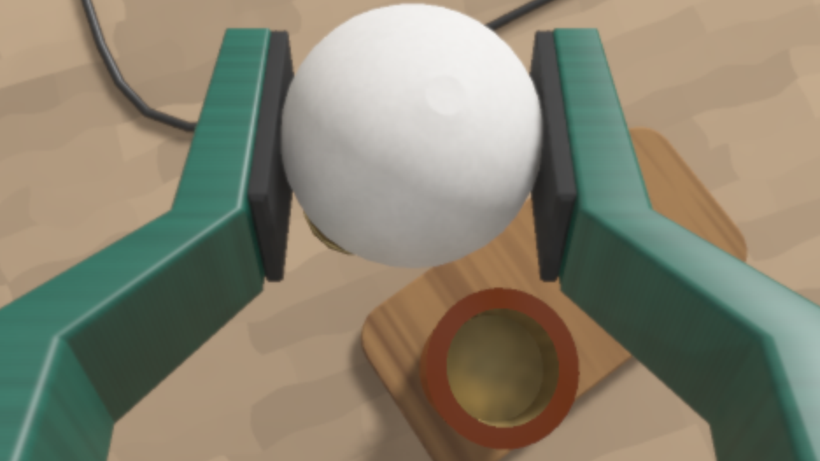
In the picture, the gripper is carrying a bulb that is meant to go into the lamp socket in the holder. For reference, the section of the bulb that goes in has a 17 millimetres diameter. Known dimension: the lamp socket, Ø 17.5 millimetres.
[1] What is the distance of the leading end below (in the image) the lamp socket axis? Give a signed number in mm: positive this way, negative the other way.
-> -23.3
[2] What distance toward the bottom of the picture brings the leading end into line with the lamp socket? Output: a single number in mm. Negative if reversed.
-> 23.3
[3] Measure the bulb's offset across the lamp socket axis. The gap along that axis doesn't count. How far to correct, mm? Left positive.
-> -22.5 mm
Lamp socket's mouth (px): (502,366)
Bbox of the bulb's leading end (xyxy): [304, 149, 406, 251]
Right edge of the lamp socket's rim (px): (558,366)
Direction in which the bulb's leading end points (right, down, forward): [-0.23, 0.34, 0.91]
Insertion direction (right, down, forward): [-0.01, 0.33, 0.94]
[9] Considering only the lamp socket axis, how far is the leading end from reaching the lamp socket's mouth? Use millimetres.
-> Unclear from nearly end-on: probably 1 to 17 mm. A look from the side would settle it.
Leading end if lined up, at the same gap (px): (513,365)
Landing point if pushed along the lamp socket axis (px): (360,215)
